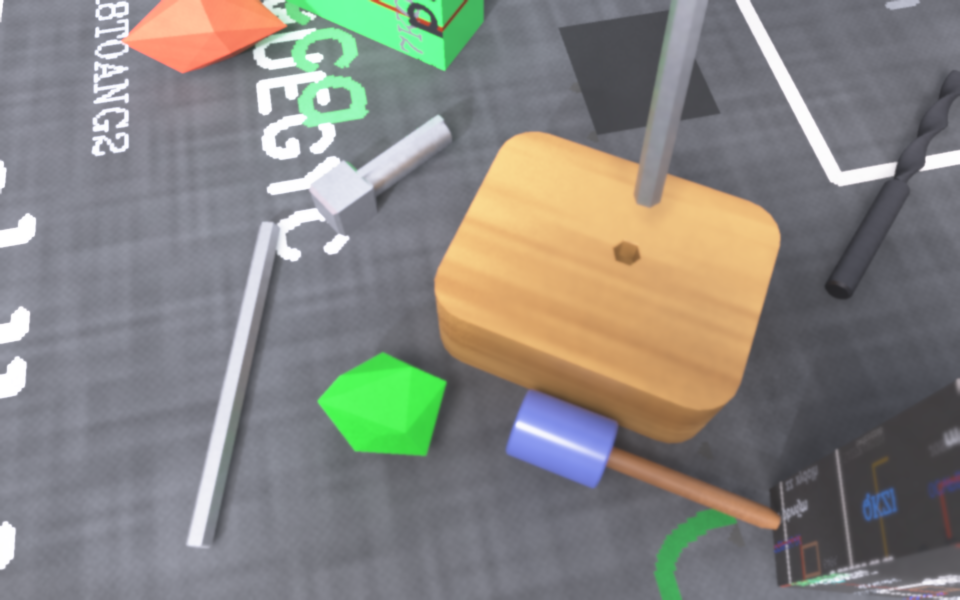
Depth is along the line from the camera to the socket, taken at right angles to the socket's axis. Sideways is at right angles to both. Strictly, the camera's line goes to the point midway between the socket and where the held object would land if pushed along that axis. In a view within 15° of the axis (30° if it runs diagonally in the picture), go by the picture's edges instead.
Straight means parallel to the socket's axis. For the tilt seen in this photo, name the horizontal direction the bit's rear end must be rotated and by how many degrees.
Right, 6°
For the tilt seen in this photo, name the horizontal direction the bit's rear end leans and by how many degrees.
Left, 6°
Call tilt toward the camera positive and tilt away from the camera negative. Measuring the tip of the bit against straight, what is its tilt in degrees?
+14°
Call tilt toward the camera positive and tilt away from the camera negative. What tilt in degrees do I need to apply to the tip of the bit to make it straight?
-14°
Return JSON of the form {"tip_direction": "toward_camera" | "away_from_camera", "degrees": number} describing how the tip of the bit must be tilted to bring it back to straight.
{"tip_direction": "away_from_camera", "degrees": 14}
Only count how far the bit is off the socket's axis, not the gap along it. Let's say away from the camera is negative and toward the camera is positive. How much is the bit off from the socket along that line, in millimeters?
-1.2 mm
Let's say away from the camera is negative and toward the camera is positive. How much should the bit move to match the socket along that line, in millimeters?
+1.2 mm
